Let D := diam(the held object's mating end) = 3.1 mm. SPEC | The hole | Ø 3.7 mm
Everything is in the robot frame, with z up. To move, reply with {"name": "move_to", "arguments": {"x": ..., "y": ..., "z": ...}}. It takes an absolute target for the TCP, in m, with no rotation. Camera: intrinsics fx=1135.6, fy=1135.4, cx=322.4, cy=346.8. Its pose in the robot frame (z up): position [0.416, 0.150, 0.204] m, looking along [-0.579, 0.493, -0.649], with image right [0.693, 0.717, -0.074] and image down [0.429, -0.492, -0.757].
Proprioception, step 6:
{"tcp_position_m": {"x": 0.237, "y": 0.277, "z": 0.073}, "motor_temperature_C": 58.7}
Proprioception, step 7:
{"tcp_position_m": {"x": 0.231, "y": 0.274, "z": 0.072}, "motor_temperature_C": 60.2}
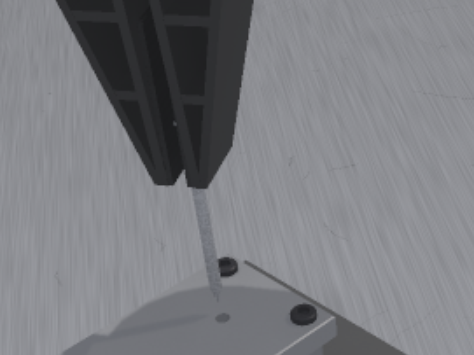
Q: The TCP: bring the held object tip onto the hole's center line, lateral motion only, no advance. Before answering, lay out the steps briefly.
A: Now at {"x": 0.231, "y": 0.274, "z": 0.072}
Move by {"x": 0.002, "y": -0.001, "z": 0.000}
x: 0.231 + 0.002 = 0.233
y: 0.274 - 0.001 = 0.273
z: 0.072 + 0.000 = 0.072
=> {"name": "move_to", "arguments": {"x": 0.233, "y": 0.273, "z": 0.072}}
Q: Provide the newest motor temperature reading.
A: 60.2 C
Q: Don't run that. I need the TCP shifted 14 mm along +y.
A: {"name": "move_to", "arguments": {"x": 0.231, "y": 0.288, "z": 0.072}}
